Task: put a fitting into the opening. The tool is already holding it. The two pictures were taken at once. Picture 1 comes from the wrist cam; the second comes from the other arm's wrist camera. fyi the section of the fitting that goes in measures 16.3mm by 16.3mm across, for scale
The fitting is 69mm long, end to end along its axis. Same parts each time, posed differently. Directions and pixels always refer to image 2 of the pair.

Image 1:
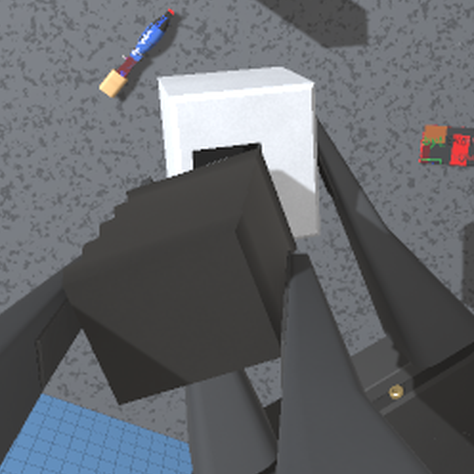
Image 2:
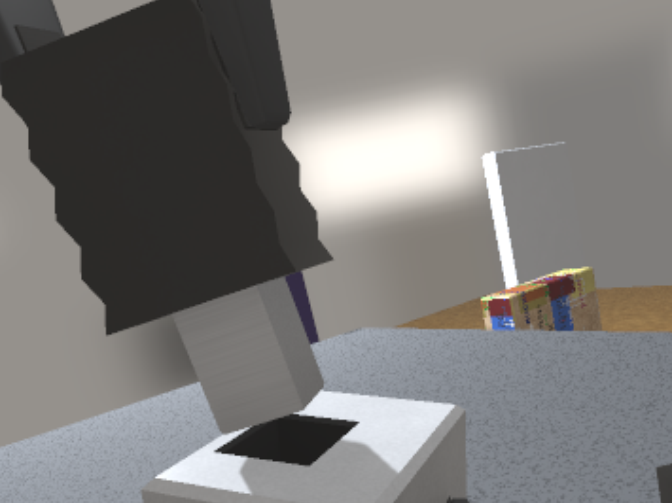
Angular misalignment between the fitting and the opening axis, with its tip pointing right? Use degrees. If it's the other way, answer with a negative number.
+15
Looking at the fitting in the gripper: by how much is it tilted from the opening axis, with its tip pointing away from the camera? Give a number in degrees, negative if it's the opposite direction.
-10
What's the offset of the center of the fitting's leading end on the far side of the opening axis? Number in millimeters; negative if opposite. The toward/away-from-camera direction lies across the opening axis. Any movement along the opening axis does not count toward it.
+1.1
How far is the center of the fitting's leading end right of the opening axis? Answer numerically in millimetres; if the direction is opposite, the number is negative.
-2.0
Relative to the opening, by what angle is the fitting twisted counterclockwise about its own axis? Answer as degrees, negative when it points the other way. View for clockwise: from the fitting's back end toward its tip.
+16
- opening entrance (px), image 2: (290, 436)

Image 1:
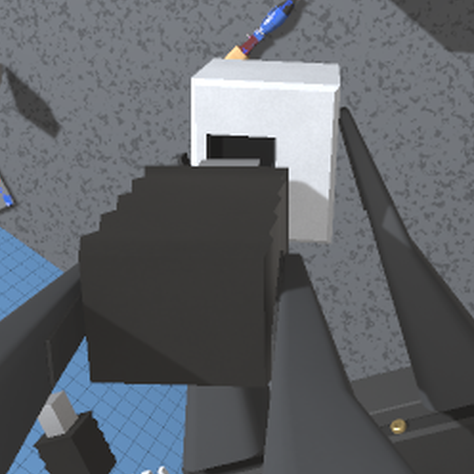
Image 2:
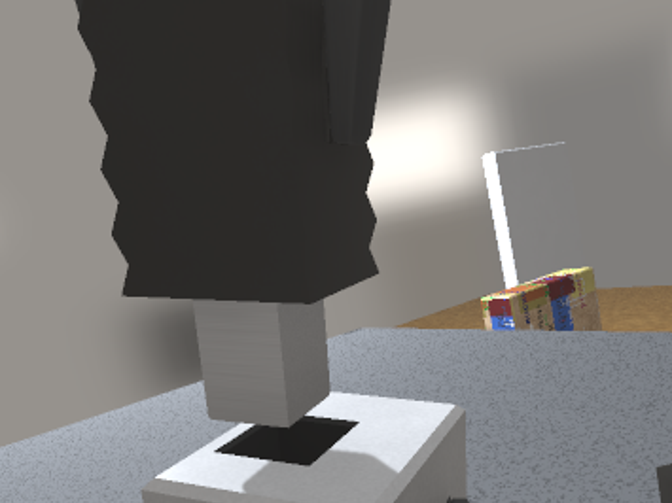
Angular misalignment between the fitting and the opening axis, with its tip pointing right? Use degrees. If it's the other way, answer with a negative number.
0
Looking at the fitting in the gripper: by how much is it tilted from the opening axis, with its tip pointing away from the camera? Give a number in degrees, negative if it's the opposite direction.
0
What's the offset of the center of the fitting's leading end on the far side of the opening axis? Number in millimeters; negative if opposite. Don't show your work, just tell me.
-1.5
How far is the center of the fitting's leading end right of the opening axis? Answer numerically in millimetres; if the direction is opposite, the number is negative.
-2.8
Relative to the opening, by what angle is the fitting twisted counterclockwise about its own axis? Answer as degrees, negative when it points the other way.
+2
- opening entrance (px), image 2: (290, 436)

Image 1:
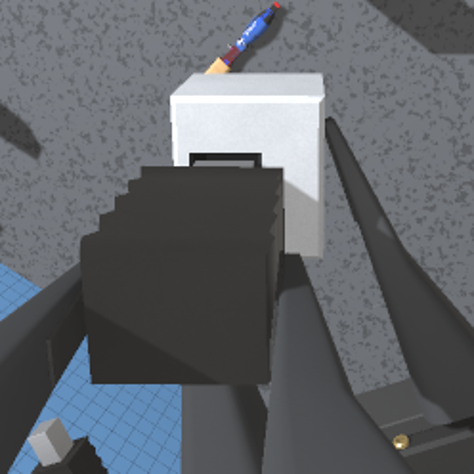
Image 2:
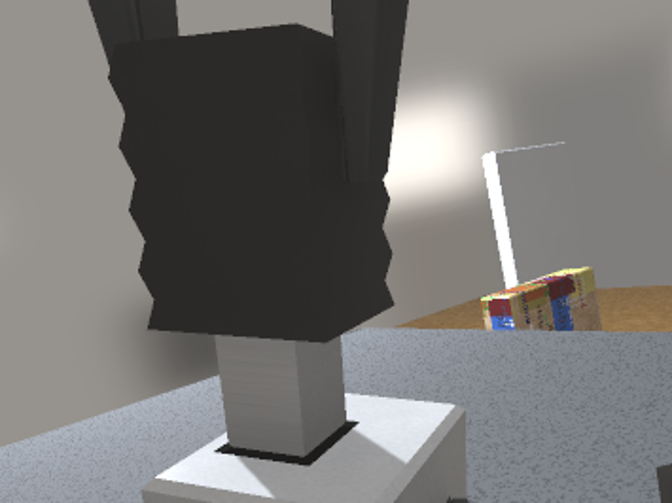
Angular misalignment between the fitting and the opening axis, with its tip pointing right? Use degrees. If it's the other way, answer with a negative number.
0
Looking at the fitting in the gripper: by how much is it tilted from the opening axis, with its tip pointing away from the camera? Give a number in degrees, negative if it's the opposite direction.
0
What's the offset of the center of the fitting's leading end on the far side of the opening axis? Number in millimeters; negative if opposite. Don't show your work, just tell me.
0.0
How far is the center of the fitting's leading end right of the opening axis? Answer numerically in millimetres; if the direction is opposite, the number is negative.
0.0
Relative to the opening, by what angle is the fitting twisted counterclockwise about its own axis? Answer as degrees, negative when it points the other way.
0
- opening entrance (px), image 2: (290, 436)
